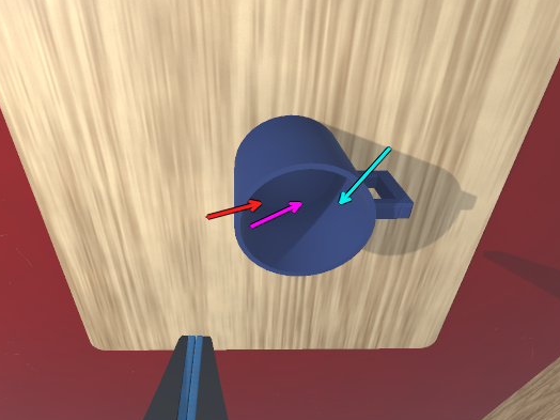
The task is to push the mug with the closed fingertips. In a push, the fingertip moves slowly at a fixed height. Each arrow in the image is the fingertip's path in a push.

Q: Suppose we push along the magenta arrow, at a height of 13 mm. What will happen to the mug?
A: It slides, and turns counterclockwise by about 30° (seen from above).
